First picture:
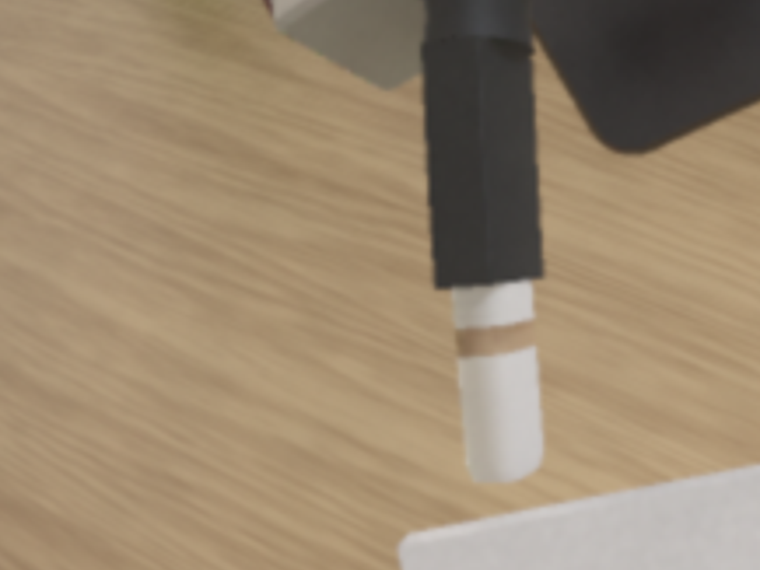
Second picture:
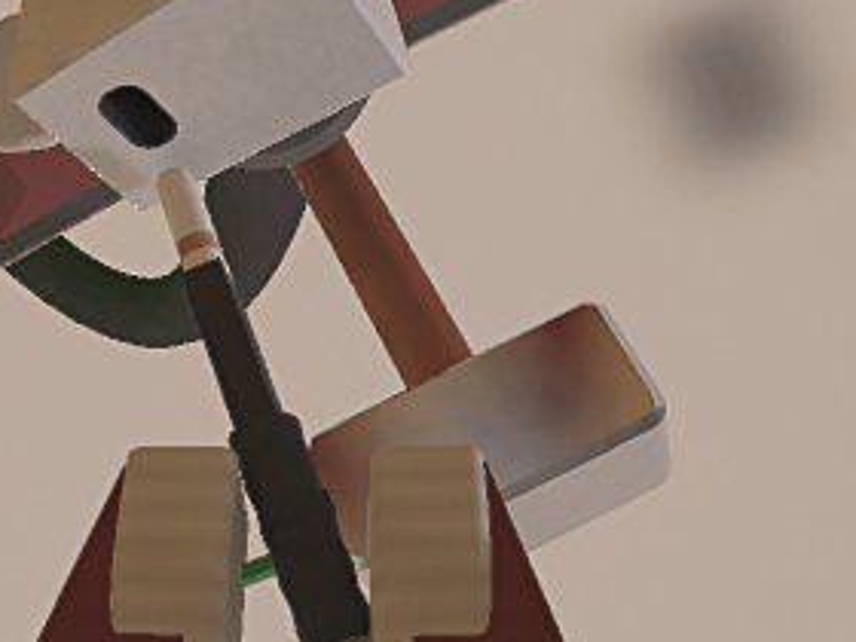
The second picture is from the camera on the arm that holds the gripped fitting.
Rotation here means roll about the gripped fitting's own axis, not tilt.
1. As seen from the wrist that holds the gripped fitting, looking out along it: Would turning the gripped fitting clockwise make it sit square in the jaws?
Yes

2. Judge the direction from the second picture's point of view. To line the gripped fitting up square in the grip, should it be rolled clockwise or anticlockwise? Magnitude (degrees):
6 degrees clockwise

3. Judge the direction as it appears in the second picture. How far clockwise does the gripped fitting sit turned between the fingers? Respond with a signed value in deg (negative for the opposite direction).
-6

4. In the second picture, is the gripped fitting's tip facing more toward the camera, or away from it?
Away
